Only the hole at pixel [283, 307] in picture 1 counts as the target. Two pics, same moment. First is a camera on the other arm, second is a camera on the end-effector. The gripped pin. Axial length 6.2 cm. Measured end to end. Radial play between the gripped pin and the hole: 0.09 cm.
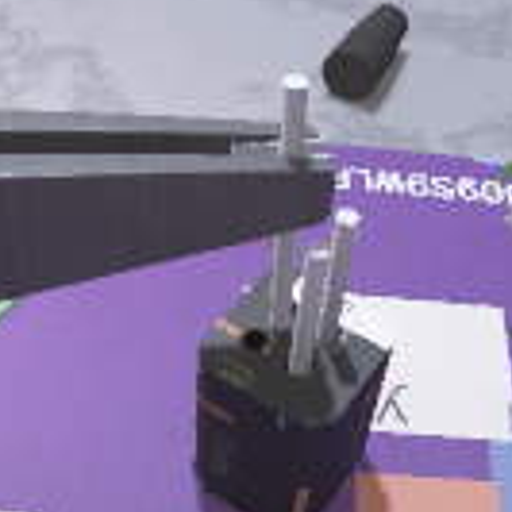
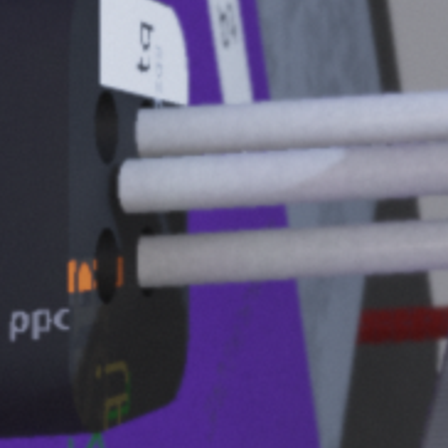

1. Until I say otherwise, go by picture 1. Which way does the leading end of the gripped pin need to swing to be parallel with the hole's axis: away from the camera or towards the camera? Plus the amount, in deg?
Away, 1 degree

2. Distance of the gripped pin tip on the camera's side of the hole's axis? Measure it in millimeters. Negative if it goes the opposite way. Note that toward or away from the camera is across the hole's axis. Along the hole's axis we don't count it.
+5

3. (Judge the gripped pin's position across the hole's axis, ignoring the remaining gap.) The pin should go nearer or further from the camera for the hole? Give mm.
Further, 5 mm.
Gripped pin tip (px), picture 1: x=280, y=322
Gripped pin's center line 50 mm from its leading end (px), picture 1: x=292, y=137
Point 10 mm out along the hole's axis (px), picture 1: x=287, y=276
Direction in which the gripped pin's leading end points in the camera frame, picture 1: [0.07, 0.68, 0.73]
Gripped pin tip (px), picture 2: x=128, y=186
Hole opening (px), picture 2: x=106, y=126
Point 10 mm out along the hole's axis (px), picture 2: x=224, y=119
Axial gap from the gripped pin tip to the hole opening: 1 mm
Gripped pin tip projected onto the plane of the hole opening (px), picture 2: x=115, y=187
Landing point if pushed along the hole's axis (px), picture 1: x=279, y=325

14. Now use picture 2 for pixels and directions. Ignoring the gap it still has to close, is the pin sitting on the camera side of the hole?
No
